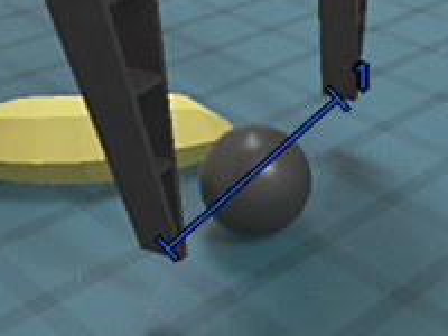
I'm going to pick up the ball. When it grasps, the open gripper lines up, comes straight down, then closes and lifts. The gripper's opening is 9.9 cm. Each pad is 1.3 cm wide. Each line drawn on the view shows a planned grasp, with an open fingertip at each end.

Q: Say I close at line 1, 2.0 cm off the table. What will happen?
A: It's held firmly, and lifts cleanly.
